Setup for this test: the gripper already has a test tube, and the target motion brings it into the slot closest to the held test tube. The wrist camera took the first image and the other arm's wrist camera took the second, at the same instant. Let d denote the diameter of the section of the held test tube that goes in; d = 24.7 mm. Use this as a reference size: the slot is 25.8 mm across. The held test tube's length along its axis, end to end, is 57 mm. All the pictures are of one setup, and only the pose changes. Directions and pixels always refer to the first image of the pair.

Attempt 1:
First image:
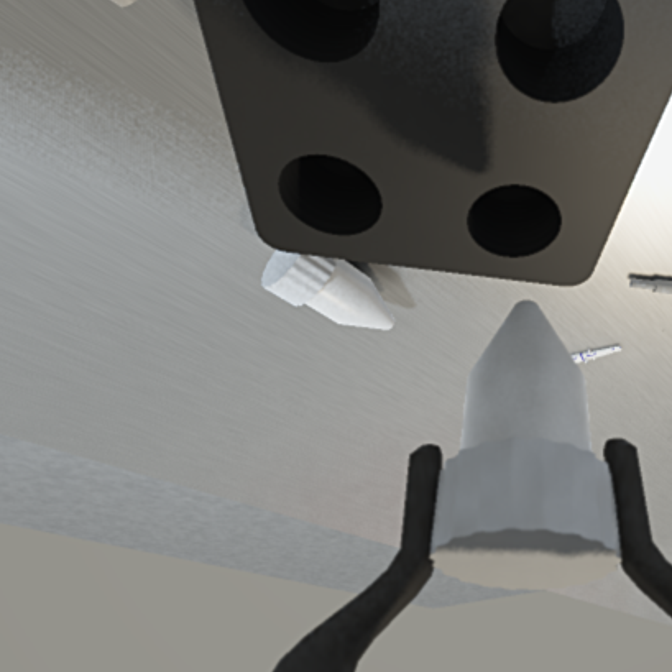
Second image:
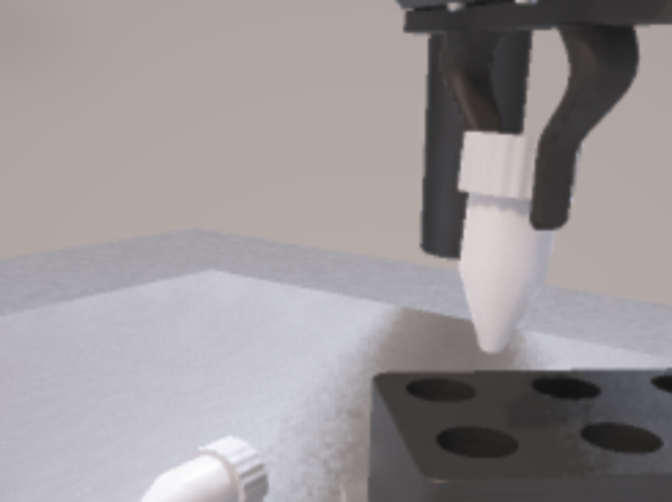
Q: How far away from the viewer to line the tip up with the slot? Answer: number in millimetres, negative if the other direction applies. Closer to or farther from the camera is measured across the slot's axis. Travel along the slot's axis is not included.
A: 0
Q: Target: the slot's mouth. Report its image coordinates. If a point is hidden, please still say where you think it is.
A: [514, 223]
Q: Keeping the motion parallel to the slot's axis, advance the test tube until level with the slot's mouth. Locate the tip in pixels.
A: [523, 223]

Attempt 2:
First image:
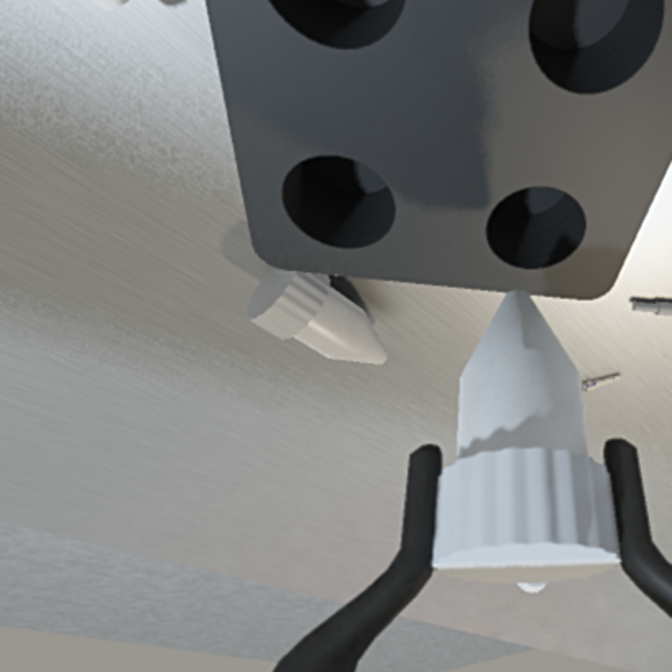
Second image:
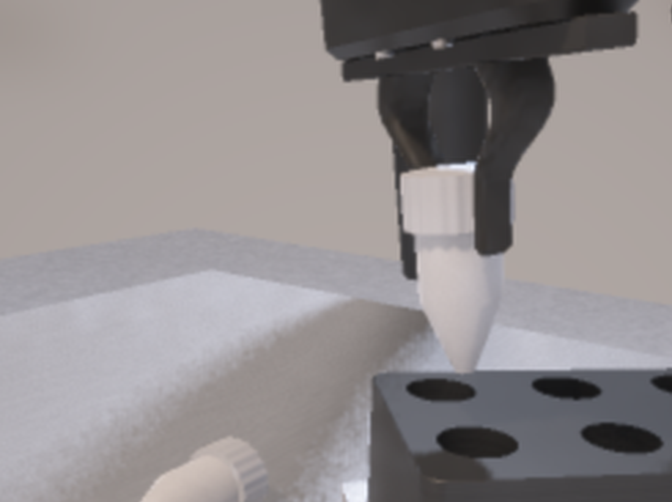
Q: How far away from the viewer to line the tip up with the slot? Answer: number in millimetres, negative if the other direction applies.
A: -2
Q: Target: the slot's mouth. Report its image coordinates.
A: [536, 230]
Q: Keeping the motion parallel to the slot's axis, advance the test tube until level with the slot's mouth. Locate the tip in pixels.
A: [510, 241]
